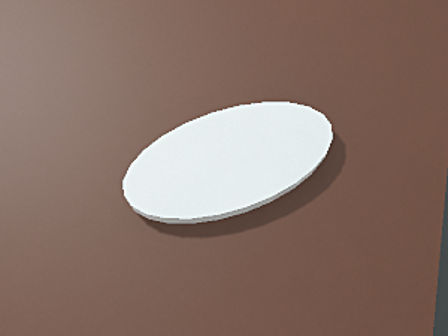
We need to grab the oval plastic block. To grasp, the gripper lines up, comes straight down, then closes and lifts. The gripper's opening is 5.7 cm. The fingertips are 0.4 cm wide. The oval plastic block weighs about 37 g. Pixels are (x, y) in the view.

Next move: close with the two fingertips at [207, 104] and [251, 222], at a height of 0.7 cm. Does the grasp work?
Yes
